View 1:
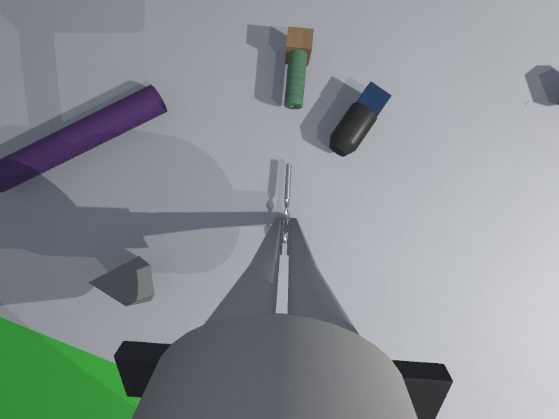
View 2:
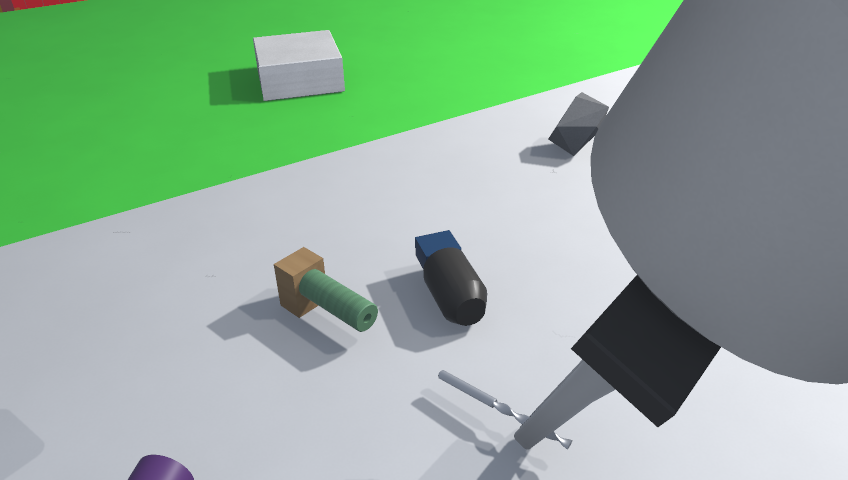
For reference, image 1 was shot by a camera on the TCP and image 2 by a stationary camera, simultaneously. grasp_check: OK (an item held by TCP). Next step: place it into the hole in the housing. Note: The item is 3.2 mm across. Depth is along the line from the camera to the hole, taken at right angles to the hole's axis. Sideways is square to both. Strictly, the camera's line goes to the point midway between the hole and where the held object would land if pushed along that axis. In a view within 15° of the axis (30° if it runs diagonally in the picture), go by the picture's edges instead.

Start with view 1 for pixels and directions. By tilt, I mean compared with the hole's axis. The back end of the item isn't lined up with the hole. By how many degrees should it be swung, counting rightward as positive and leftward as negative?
-2°
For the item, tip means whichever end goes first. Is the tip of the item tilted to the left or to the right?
The tip is tilted to the left.
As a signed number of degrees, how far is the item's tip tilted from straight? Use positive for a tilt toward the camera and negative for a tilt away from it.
-2°
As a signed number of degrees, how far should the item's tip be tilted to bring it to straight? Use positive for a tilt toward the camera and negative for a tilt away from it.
+2°
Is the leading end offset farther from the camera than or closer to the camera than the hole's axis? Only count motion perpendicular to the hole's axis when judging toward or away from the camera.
Farther
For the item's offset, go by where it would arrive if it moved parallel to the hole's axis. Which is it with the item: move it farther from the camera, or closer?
Move it closer to the camera, 5.5 mm.
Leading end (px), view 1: (288, 164)
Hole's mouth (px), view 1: (293, 106)
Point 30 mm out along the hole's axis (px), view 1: (288, 156)
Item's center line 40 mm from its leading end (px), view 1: (285, 228)
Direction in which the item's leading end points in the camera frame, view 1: [0.05, -1.00, 0.02]
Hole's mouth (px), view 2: (367, 318)
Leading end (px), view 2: (440, 373)
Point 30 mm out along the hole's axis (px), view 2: (430, 357)
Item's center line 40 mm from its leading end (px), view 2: (543, 430)
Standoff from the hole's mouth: 33.7 mm
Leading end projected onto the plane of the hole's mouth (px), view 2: (369, 328)
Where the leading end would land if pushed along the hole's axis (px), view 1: (293, 109)
